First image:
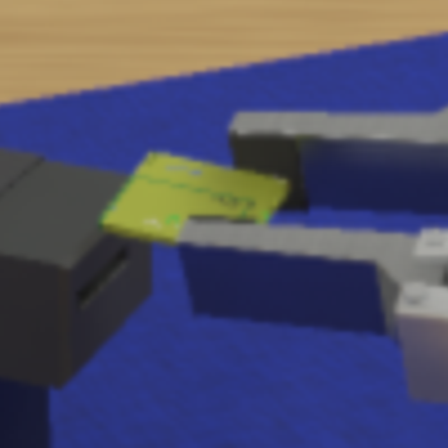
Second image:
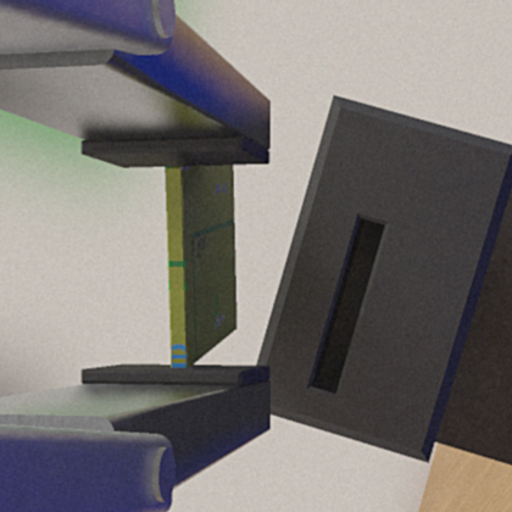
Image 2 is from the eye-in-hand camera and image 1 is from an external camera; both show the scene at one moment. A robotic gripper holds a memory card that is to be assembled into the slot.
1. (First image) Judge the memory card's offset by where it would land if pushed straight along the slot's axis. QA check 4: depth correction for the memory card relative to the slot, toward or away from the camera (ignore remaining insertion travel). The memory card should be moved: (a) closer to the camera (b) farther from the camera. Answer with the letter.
b
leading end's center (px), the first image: (124, 189)
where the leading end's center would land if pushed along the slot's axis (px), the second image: (232, 245)
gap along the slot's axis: 3.3 mm
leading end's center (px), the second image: (228, 245)
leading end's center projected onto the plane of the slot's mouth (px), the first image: (109, 187)
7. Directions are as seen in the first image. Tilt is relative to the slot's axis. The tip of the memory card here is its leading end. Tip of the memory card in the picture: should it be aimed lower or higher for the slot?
lower
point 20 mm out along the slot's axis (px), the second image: (336, 314)
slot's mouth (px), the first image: (103, 276)
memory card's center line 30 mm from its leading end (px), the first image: (257, 218)
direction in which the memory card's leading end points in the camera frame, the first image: [-0.91, -0.24, 0.33]
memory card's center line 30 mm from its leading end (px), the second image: (180, 267)
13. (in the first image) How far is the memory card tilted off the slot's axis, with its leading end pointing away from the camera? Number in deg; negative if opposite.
5
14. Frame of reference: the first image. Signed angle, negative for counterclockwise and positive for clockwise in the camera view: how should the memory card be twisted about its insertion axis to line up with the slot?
16°
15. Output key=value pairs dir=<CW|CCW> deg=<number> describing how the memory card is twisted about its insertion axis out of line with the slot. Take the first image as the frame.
dir=CCW deg=16
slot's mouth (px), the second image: (347, 306)
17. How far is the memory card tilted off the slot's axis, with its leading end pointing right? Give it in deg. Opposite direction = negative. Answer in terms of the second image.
2
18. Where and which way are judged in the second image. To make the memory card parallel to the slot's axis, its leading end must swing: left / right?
left
